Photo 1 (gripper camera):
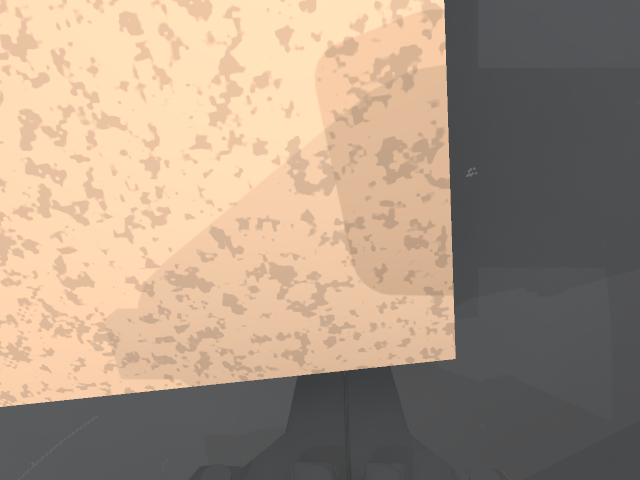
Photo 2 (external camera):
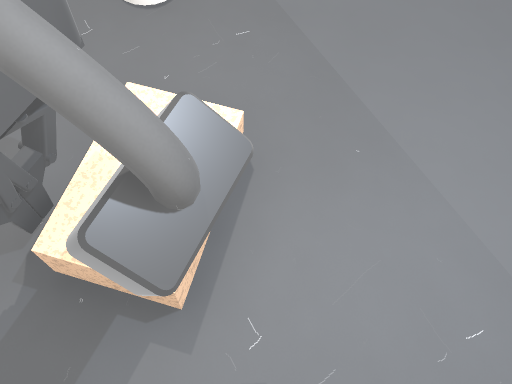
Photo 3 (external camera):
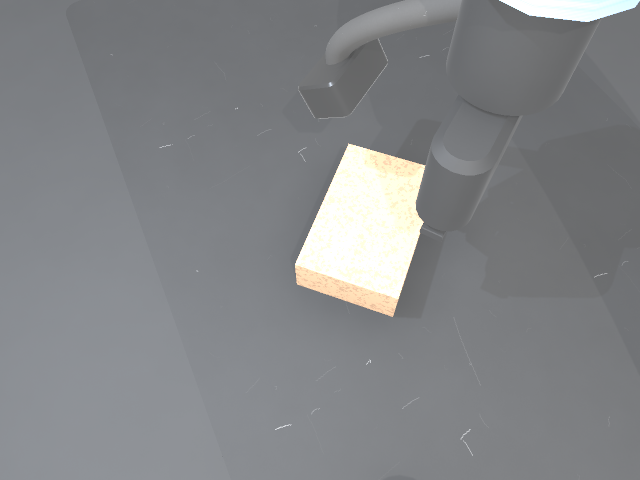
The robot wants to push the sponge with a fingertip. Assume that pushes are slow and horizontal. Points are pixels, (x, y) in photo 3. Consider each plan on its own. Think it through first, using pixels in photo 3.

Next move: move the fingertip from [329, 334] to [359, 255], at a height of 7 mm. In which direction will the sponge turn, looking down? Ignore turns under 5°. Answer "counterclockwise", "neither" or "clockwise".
Center of mass: [369, 226]
The line of the push goes through the center of mass.
That leaves almost no lever to turn it.
Answer: neither

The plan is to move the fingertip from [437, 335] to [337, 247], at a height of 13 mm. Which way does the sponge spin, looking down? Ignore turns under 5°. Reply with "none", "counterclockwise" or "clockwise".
Center of mass: [369, 226]
Looking along the push, its line passes 27 mm left of the center of mass.
Pushing on the left turns it clockwise.
Answer: clockwise

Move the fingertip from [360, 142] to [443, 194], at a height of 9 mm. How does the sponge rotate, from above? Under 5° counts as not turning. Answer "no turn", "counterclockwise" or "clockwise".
Center of mass: [369, 226]
Looking along the push, its line passes 57 mm left of the center of mass.
Pushing on the left turns it clockwise.
Answer: clockwise
